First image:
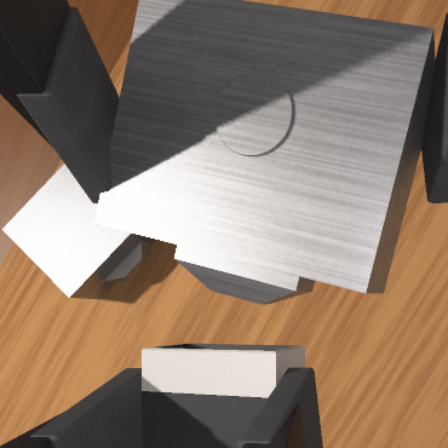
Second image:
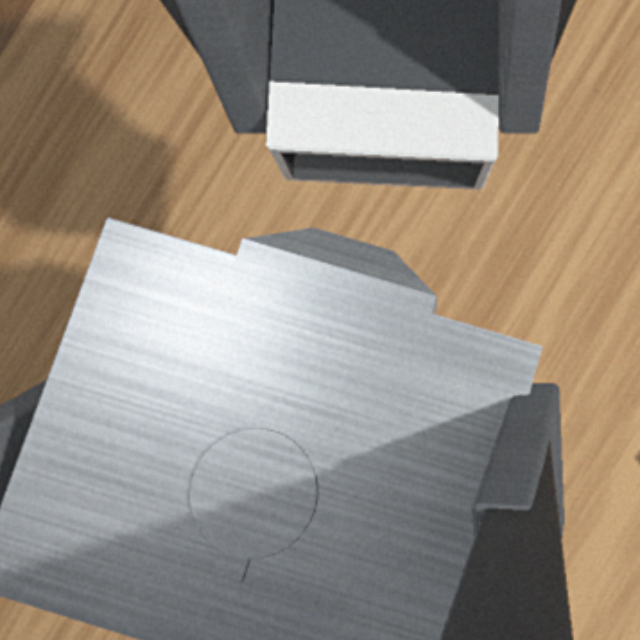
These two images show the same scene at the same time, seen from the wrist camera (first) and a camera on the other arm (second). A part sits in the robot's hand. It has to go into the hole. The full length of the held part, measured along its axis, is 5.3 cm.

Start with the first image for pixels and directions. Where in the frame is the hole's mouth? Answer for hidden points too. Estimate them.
[225, 346]

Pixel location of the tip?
[240, 297]

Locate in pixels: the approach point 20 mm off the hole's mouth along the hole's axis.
[225, 253]

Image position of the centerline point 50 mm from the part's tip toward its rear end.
[295, 58]

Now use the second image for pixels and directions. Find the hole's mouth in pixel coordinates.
[384, 171]

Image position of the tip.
[356, 243]

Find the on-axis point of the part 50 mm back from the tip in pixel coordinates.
[242, 599]

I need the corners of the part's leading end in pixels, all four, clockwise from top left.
[313, 227], [393, 250], [396, 258], [320, 236]

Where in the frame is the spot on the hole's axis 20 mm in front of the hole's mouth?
[378, 310]

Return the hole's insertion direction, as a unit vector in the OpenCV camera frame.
[0.03, -0.99, 0.10]

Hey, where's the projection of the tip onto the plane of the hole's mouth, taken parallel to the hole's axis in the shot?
[359, 170]

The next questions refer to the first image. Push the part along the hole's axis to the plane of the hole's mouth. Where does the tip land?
[240, 347]

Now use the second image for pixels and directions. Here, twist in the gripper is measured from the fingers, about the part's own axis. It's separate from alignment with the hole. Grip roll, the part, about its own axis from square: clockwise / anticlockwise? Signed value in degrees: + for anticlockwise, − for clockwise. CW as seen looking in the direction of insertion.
-15

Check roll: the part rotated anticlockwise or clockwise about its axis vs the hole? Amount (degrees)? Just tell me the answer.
anticlockwise, 5°

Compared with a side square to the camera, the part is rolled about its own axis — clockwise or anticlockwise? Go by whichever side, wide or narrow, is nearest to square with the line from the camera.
anticlockwise

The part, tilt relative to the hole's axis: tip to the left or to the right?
right

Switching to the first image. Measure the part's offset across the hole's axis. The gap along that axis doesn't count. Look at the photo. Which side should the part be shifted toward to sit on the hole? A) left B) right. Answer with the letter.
A

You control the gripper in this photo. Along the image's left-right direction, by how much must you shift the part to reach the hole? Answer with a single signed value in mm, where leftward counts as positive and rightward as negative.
+3.1 mm

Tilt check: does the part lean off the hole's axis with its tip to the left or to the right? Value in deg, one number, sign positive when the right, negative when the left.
-13
